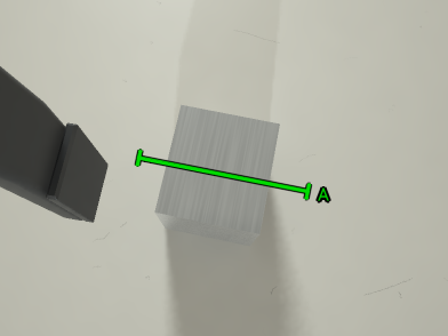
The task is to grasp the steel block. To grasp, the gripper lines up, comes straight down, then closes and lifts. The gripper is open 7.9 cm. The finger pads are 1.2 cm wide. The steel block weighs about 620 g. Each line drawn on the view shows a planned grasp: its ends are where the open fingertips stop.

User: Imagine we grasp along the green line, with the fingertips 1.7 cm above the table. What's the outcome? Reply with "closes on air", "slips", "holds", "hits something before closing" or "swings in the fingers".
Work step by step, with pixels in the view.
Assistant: Open fingertips: (139, 157) and (307, 191)
Way in: clear.
The fingers overlap it by 2.3 cm from their tips.
Width at the pads: 4.1 cm
Once gripped, the pads press on it head-on.
Weight: about 620 g
Center of mass: (217, 180), 0.4 cm horizontally from the middle of where it's gripped
The pads can hold that.
Answer: holds
